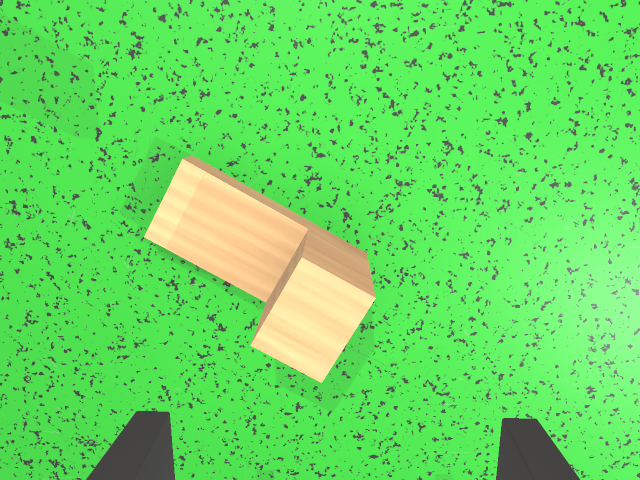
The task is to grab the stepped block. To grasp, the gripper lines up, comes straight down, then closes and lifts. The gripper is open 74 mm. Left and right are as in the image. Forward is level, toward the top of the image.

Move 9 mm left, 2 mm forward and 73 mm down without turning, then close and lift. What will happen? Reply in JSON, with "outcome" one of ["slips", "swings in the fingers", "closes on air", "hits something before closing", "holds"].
{"outcome": "closes on air"}
